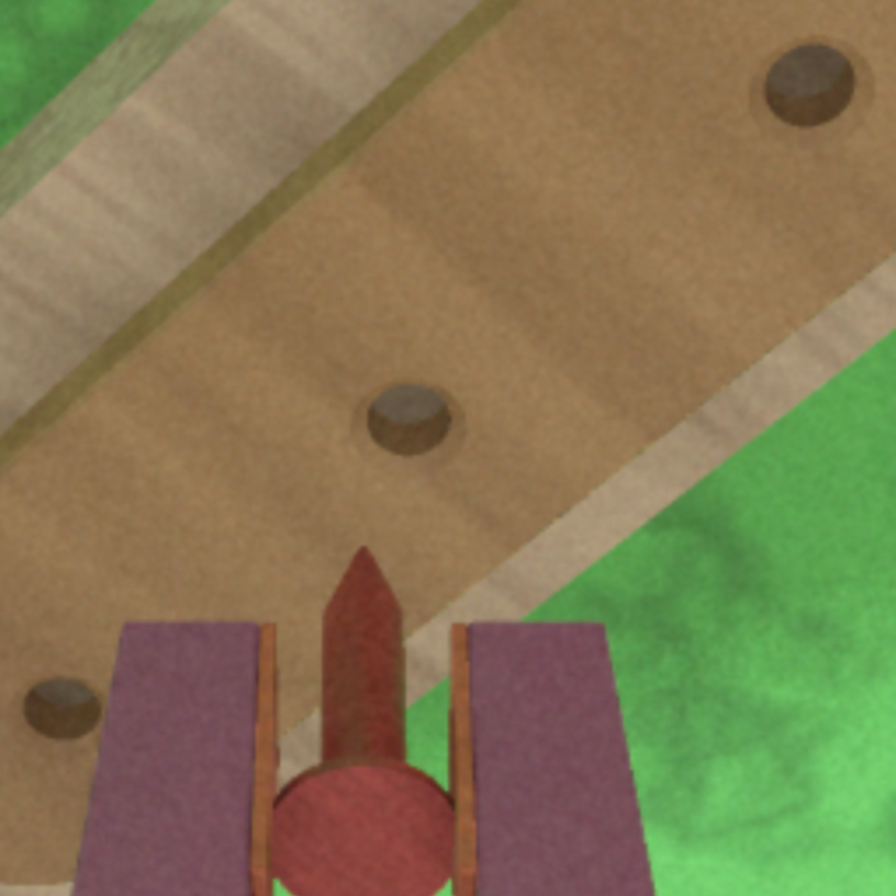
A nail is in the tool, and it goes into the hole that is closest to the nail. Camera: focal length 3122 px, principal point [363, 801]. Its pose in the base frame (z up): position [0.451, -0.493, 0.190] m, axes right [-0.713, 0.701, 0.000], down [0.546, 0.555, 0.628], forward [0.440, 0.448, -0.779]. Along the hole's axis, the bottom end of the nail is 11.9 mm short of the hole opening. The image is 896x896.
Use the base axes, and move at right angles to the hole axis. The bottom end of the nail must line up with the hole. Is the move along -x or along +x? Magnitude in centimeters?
0.29 cm -x

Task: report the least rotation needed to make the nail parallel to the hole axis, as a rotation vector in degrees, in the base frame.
[0, 0, 0]

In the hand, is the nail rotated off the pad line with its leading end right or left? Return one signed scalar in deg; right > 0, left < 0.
0

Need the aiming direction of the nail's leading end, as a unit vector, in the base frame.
[0.00, 0.00, -1.00]

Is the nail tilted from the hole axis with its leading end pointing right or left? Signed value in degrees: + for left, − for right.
0

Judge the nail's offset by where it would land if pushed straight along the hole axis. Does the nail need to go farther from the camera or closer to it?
Closer to the camera, by 1.1 mm.

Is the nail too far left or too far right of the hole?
left

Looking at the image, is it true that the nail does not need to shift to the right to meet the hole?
No

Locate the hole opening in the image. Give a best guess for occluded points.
[408, 429]

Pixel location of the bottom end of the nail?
[363, 550]

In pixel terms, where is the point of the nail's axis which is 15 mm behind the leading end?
[363, 699]

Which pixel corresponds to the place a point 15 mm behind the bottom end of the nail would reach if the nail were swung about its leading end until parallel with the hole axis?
[363, 699]

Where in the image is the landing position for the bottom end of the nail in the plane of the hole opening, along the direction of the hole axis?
[363, 444]

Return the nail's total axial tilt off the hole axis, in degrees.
0
